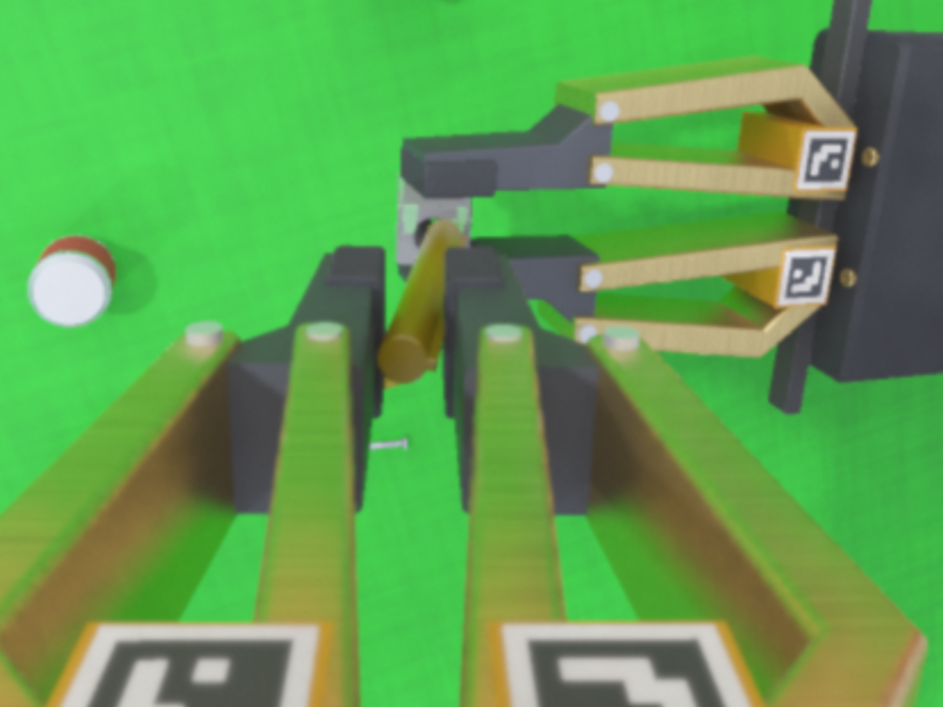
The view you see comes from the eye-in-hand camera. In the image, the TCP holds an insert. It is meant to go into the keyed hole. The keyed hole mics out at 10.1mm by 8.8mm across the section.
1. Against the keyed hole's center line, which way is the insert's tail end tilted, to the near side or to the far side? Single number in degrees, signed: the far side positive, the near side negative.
-1

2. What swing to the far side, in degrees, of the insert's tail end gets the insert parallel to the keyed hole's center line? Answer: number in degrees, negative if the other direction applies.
1

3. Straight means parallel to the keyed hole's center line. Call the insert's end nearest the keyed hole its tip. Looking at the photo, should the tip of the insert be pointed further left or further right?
It should be pointed further left.

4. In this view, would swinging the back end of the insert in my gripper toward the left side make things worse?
Yes

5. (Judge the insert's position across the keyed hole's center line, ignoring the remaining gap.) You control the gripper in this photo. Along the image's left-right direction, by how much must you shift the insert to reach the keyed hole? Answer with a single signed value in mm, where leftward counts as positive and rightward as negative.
+2.5 mm

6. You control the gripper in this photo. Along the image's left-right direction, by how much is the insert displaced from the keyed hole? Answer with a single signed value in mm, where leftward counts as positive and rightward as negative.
-2.5 mm
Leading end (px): (444, 235)
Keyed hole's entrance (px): (433, 236)
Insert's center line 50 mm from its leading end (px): (421, 304)
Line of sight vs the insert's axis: 15°
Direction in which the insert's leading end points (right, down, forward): [0.07, -0.28, 0.96]
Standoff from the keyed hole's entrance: 1.0 mm
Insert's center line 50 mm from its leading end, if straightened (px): (442, 309)
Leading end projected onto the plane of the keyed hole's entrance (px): (444, 234)
